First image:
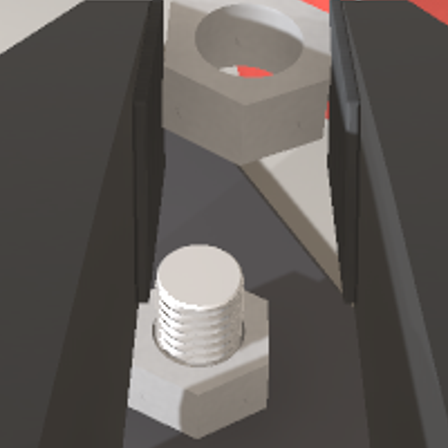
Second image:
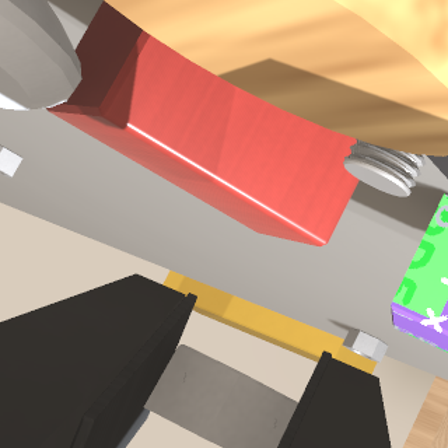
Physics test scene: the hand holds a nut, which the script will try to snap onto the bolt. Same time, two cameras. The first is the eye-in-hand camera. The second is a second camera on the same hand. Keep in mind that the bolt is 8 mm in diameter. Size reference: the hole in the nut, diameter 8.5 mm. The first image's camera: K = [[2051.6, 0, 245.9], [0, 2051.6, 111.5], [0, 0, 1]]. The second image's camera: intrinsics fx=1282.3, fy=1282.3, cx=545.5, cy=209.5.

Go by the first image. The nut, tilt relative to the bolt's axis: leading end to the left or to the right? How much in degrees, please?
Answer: Left, 2 deg
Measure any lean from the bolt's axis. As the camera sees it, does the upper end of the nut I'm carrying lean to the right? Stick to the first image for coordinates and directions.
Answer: Yes
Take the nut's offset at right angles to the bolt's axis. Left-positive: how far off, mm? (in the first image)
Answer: -3.2 mm
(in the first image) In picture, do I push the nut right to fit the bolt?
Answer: No
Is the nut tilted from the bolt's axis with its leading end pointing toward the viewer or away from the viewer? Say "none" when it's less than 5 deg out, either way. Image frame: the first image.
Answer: none
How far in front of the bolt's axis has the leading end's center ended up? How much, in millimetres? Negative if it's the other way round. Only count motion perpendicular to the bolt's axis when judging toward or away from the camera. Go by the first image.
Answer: 2.4
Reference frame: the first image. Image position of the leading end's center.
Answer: x=243, y=102
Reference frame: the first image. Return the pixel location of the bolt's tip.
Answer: x=199, y=275
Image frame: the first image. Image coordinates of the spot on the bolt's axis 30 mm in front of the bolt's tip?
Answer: x=205, y=24
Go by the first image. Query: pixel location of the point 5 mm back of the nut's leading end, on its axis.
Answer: x=247, y=56
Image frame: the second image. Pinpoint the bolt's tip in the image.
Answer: x=375, y=180
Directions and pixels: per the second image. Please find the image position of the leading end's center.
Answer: x=241, y=374
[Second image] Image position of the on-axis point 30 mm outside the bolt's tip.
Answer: x=243, y=446
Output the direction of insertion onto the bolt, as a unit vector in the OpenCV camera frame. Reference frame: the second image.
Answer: [0.40, -0.88, 0.24]
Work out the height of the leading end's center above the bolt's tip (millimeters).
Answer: 23.9 mm
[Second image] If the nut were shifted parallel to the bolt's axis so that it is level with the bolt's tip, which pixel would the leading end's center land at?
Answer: x=348, y=162
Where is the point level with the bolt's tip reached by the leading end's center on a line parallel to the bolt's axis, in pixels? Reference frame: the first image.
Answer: x=235, y=296
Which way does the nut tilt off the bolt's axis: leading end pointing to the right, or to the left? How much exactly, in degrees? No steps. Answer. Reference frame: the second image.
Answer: Right, 2 deg
